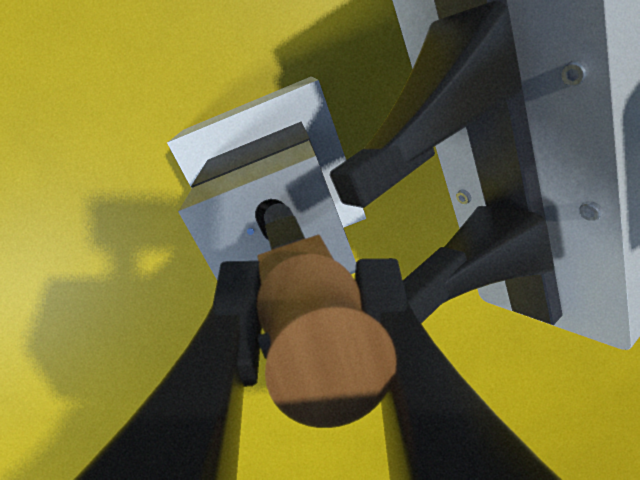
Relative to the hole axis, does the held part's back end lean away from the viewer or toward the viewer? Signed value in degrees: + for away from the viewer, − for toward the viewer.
-2
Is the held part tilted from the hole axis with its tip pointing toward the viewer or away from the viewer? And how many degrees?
2 deg away
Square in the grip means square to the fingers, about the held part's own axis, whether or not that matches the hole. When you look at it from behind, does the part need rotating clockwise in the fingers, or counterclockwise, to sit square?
clockwise
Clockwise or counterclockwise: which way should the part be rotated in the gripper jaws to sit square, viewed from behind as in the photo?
Clockwise
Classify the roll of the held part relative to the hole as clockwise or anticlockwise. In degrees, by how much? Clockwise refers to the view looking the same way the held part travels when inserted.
5 deg clockwise
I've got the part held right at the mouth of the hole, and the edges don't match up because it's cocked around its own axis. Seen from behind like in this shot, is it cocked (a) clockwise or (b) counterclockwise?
a
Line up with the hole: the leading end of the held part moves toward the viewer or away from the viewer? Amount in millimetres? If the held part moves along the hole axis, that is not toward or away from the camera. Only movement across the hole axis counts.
0.5 mm away
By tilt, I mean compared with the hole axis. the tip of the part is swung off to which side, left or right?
left
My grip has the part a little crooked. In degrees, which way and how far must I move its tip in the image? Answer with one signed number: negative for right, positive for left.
-5°
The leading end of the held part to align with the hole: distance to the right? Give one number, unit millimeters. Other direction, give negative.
-1.6
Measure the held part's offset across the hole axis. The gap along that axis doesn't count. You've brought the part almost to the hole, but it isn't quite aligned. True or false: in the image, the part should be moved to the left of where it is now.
True
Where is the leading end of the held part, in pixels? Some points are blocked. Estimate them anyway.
(280, 223)
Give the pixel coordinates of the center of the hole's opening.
(275, 221)
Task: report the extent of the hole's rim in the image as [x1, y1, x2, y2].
[254, 198, 294, 243]
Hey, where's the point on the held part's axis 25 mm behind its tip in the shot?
(293, 259)
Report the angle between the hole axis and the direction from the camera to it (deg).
21
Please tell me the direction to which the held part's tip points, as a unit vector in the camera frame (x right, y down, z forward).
[-0.19, -0.38, 0.90]
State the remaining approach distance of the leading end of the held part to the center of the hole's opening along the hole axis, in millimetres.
3.2 mm
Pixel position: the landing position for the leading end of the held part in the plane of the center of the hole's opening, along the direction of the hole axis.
(280, 219)
